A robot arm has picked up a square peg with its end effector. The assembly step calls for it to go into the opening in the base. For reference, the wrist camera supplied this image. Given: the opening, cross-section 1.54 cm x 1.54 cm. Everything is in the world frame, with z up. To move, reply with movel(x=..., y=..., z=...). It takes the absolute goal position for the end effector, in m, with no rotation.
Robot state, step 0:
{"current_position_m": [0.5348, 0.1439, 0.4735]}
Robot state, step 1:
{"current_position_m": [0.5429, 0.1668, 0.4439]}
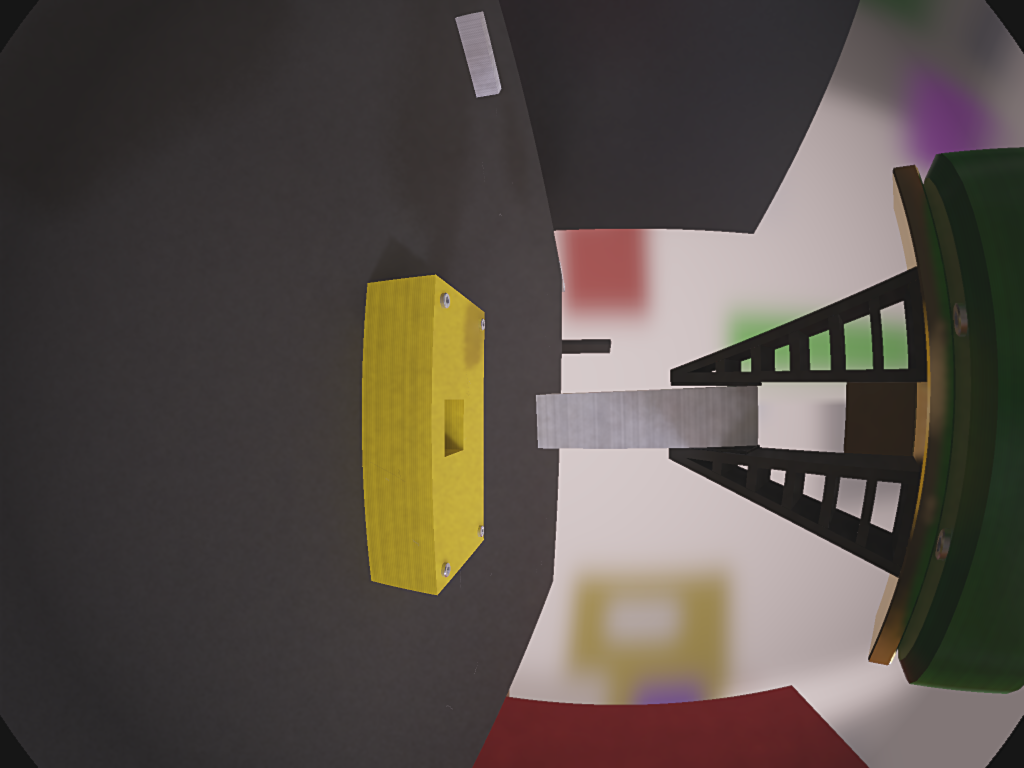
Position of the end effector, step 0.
[0.5348, 0.1439, 0.4735]

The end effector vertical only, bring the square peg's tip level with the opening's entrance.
movel(x=0.5429, y=0.1668, z=0.4182)
